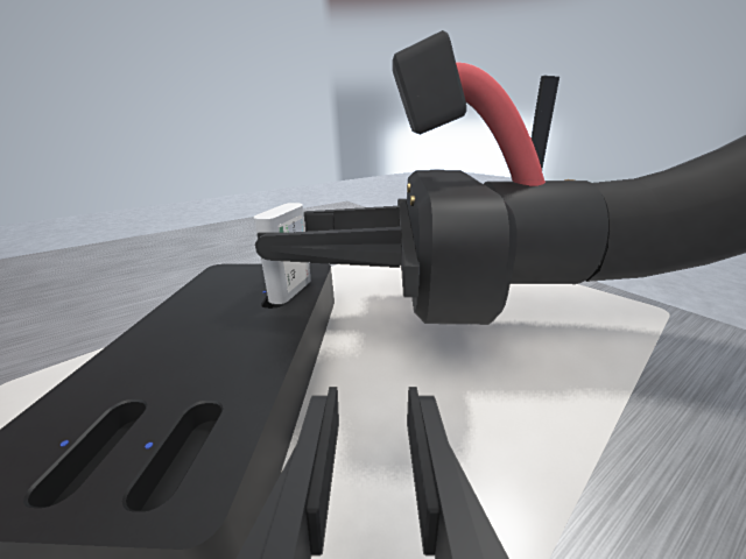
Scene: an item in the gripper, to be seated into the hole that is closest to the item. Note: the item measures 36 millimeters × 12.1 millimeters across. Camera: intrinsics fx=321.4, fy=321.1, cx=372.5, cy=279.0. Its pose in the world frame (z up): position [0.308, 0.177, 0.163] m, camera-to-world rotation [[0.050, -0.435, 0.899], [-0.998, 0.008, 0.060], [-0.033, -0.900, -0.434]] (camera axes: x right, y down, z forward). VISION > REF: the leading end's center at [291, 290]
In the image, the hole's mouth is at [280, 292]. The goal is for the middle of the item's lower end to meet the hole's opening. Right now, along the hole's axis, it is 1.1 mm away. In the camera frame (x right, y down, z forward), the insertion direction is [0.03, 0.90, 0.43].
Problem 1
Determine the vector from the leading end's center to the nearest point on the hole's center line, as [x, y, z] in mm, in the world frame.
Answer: [-0.8, 6.4, 0.0]
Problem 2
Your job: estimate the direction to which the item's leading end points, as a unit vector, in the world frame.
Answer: [0.00, 0.02, -1.00]
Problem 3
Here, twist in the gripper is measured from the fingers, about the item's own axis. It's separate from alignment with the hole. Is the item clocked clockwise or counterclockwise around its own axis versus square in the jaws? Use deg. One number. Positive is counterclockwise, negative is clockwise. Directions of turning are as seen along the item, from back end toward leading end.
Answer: -16
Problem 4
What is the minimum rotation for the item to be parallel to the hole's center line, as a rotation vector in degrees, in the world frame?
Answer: [-1, 0, 0]
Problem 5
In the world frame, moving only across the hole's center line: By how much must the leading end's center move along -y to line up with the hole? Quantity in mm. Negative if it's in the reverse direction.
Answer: -6.4
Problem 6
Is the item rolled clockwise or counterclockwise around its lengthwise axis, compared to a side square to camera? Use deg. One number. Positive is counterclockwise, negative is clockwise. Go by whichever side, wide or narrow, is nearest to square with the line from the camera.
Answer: -35
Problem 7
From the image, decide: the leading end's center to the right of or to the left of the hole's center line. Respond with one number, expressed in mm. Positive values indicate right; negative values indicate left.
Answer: 6.3
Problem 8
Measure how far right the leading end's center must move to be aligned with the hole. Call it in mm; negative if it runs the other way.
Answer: -6.3
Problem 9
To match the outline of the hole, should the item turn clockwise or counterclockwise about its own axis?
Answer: Counterclockwise
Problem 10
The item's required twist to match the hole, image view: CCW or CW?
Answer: CCW
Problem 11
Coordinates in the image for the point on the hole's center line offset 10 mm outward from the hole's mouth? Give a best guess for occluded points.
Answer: [278, 277]
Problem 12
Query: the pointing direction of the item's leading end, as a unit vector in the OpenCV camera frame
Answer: [0.02, 0.90, 0.43]
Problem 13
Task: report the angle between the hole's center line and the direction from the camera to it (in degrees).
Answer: 64
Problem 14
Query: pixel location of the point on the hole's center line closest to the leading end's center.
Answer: [280, 290]
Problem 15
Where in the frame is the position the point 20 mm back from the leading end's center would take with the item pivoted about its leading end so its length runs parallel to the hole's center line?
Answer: [286, 260]
